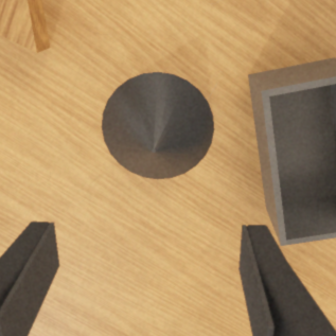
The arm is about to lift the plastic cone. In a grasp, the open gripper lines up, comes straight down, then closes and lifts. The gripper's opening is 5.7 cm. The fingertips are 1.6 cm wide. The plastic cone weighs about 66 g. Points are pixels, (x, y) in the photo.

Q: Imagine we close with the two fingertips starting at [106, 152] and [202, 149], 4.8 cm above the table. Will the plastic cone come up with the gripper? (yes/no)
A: no
